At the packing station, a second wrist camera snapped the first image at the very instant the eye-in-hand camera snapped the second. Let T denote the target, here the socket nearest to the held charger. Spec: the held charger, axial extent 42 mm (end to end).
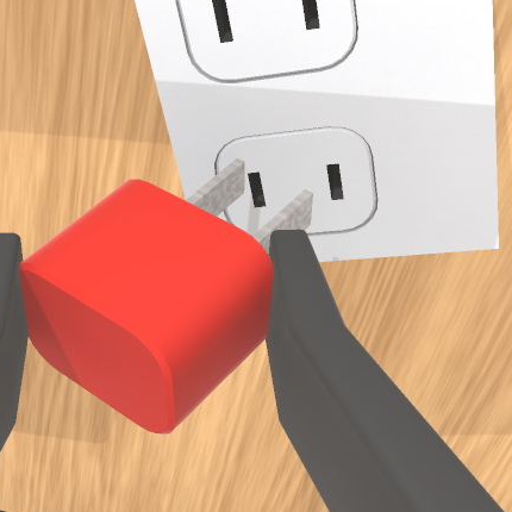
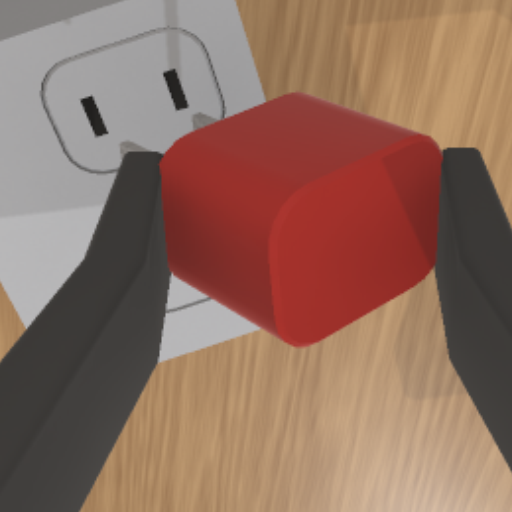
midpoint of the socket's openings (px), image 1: (295, 186)
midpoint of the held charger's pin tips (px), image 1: (274, 189)
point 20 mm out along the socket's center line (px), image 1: (284, 260)
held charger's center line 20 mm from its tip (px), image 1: (193, 261)
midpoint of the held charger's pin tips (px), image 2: (161, 146)
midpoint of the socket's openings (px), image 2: (135, 103)
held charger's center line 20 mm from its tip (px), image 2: (249, 187)
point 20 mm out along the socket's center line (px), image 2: (147, 173)
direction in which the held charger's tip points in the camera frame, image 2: [-0.65, -0.32, 0.69]
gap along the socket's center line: 7.2 mm
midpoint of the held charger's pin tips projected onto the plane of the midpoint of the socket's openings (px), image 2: (157, 122)
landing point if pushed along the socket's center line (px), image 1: (279, 165)
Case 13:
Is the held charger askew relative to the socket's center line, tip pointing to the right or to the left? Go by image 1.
right
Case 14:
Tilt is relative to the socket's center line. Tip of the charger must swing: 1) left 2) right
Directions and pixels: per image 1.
1
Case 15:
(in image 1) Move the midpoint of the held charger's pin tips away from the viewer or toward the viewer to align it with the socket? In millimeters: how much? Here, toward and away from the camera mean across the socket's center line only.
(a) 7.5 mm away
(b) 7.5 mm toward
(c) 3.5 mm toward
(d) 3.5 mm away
d
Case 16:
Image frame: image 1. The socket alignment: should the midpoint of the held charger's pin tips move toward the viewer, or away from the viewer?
away
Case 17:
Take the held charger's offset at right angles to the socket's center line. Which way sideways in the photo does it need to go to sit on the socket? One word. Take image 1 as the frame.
right
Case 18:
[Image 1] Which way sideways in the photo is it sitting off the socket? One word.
left
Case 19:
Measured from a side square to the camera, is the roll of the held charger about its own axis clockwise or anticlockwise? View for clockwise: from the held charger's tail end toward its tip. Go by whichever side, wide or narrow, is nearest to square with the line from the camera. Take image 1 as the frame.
anticlockwise
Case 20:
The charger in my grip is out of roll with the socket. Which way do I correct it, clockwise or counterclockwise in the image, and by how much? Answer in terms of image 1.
Counterclockwise, by 13°.
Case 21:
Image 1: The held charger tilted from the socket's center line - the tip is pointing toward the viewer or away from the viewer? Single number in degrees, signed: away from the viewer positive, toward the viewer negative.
-9
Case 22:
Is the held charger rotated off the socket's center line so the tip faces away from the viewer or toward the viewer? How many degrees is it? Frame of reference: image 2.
6° away
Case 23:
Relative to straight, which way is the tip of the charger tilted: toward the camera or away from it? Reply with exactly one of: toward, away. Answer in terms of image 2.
away
